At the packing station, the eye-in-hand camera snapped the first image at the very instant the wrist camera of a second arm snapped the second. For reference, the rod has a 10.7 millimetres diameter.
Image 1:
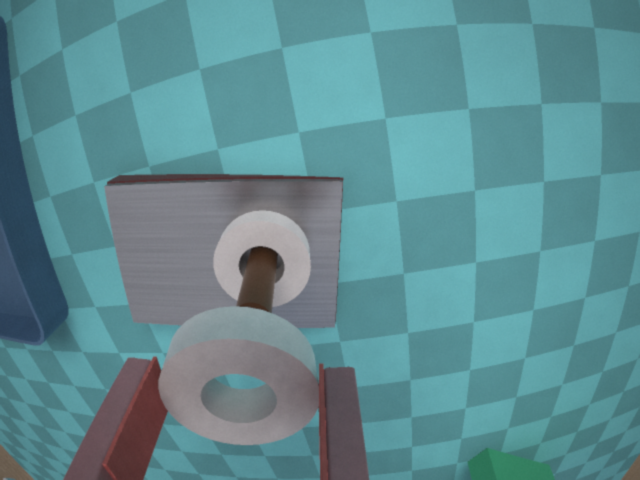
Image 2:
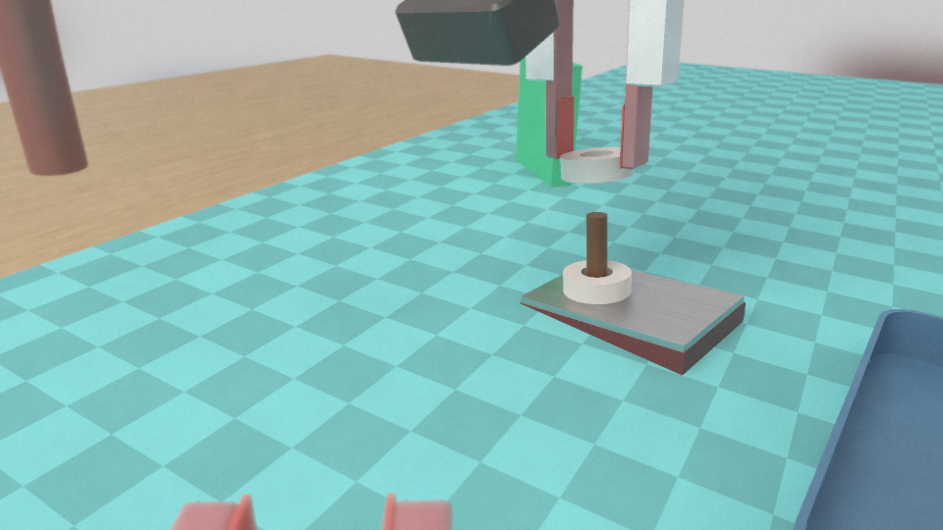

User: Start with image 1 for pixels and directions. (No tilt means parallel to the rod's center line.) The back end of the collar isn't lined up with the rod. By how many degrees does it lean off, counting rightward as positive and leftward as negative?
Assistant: +3°
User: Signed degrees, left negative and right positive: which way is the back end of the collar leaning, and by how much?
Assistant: +3°
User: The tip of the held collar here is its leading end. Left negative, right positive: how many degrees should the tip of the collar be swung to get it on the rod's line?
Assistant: 3°
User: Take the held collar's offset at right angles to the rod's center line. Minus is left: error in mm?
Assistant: -0.7 mm
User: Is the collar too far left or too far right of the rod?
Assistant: left
